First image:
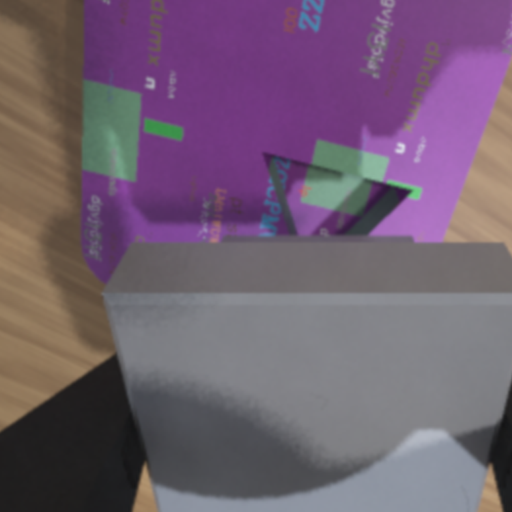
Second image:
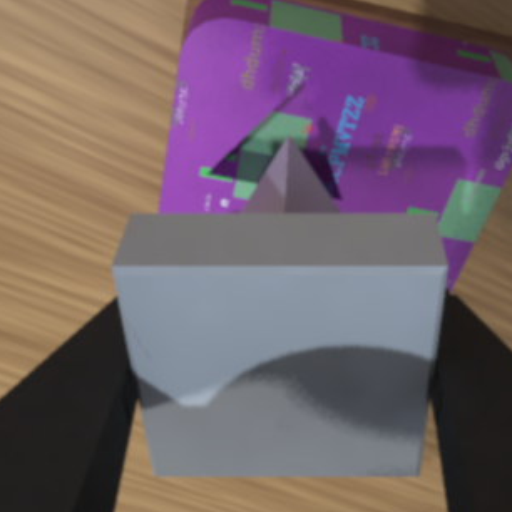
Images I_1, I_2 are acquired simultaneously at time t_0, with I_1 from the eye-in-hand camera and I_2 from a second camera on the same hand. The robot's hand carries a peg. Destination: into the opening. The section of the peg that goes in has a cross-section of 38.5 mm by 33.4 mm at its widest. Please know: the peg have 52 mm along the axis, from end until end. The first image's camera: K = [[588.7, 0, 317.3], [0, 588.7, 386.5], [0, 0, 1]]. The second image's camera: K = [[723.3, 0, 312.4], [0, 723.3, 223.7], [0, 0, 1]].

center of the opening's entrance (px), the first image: (328, 215)
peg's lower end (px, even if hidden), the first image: (317, 282)
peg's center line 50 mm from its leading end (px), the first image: (317, 442)
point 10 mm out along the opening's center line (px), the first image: (328, 228)
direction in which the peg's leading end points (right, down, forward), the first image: [0.00, -0.62, 0.79]
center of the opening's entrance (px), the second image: (283, 154)
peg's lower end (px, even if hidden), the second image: (290, 217)
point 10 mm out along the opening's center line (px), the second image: (282, 175)
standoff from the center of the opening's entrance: 32.9 mm
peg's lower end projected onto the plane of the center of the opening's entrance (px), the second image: (293, 142)
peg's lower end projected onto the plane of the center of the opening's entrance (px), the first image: (318, 229)

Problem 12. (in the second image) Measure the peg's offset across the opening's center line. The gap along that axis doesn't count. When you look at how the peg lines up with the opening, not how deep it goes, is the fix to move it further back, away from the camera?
Yes

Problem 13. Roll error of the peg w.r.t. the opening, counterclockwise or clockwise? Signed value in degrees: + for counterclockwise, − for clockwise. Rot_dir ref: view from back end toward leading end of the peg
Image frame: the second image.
14

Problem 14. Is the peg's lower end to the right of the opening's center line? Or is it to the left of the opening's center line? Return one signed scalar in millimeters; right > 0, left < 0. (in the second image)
2.4

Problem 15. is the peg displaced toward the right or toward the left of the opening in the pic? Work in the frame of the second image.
toward the right

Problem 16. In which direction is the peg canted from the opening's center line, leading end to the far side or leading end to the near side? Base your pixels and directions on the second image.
far side

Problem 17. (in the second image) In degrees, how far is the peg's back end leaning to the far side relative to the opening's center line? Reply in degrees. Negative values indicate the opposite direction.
-3

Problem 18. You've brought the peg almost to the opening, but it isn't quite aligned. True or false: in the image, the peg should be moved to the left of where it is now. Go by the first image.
False

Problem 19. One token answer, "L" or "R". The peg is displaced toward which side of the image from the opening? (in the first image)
L
